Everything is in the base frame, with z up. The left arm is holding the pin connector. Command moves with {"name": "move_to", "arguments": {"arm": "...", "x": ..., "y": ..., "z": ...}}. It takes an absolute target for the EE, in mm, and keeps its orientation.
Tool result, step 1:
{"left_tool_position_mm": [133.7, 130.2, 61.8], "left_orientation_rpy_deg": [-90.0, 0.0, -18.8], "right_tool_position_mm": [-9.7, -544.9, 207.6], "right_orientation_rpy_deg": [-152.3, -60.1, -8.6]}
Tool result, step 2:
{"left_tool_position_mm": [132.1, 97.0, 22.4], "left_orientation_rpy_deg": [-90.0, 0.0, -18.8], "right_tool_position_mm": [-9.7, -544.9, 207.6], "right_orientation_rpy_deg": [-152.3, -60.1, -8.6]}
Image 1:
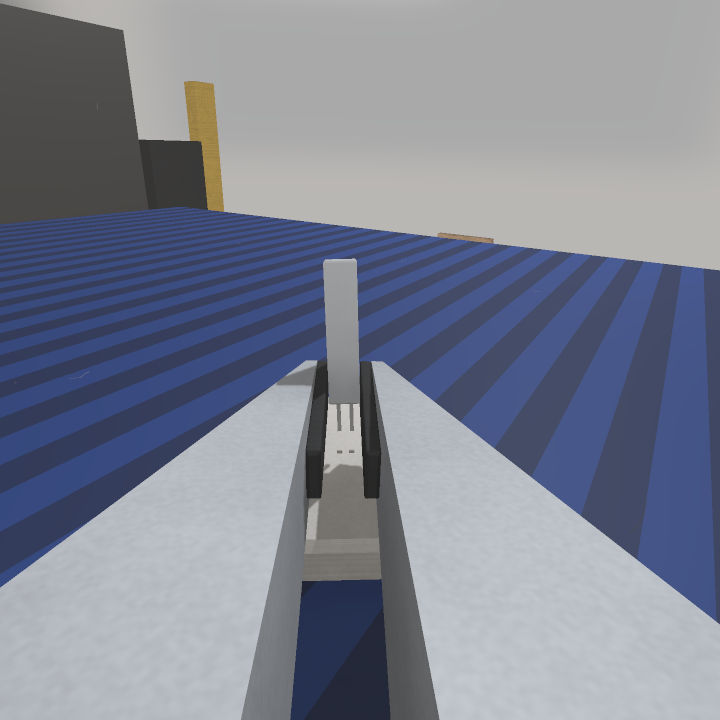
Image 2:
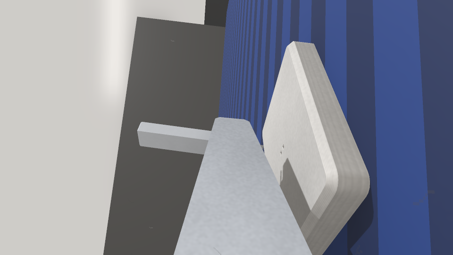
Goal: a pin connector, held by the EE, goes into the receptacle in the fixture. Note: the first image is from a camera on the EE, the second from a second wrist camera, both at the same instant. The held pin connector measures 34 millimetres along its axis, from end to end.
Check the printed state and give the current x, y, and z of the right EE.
[-9.7, -544.9, 207.6]

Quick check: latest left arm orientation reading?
[-90.0, 0.0, -18.8]

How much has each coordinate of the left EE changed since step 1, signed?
[-1.6, -33.2, -39.4]

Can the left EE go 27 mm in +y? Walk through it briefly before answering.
Now at [132.1, 97.0, 22.4]
Move by [0.0, 27.0, 0.0]
x: 132.1 + 0.0 = 132.1
y: 97.0 + 27.0 = 124.0
z: 22.4 + 0.0 = 22.4
So: {"name": "move_to", "arguments": {"arm": "left", "x": 132.1, "y": 124.0, "z": 22.4}}

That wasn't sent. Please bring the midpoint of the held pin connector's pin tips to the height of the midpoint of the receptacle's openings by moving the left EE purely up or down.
{"name": "move_to", "arguments": {"arm": "left", "x": 132.1, "y": 97.0, "z": 16.8}}
